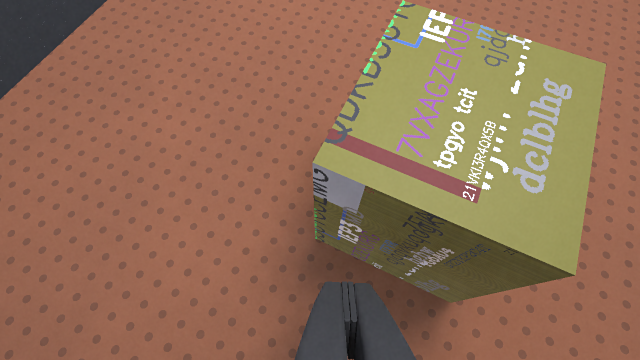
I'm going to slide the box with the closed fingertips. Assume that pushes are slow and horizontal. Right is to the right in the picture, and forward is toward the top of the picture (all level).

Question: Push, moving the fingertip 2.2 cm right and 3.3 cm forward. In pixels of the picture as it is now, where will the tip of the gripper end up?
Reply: (394, 214)

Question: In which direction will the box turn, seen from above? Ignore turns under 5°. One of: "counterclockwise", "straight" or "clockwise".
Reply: straight

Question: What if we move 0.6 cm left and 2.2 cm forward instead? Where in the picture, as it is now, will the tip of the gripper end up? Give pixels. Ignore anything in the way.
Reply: (328, 241)
